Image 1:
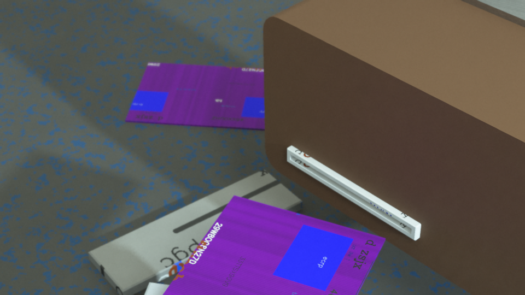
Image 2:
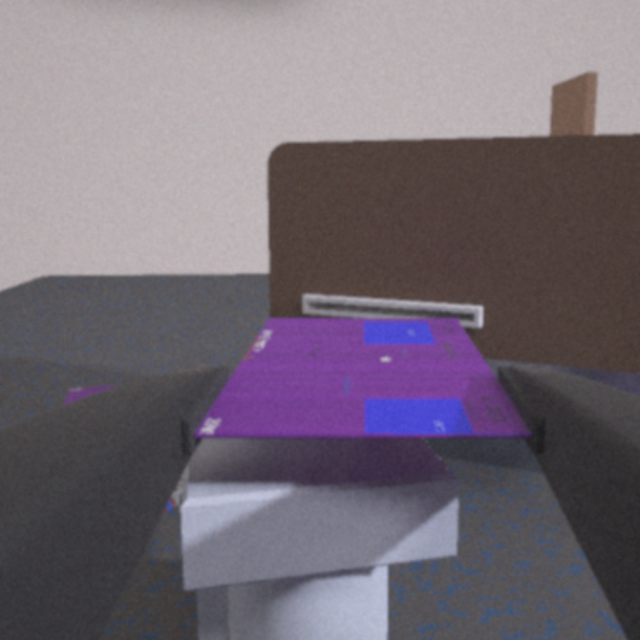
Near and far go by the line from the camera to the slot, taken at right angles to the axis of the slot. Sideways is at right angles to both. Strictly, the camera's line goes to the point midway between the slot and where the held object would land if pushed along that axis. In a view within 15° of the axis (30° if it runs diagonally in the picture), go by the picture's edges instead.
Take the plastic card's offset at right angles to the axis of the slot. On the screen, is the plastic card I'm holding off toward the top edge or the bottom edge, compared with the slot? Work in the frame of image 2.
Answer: top

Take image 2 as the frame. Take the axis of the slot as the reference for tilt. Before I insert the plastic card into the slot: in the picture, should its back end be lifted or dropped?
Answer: Lifted

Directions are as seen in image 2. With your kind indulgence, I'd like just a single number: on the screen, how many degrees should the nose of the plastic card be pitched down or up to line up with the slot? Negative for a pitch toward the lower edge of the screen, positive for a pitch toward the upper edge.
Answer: -11.3°

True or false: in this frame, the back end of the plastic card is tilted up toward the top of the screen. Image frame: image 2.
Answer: False

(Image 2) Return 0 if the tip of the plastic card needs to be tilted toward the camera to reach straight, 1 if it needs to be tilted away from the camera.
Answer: 0

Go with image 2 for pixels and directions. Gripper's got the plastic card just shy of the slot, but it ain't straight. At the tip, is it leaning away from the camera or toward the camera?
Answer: Away

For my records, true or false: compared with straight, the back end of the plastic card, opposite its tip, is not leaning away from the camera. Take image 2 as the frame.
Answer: True
